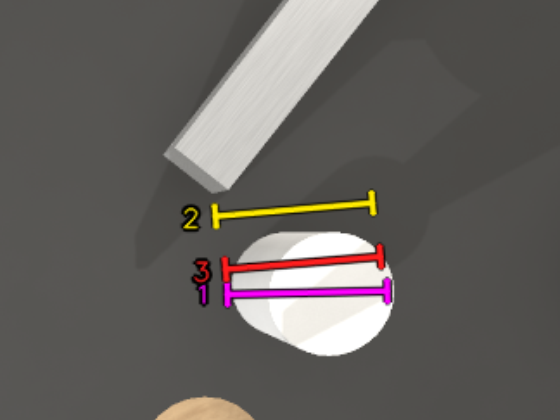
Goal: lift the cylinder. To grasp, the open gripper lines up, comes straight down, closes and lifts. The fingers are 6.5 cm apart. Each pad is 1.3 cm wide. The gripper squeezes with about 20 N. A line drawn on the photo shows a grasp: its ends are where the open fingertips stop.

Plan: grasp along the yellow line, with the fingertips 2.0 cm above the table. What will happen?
The fingers miss it, and close on air.
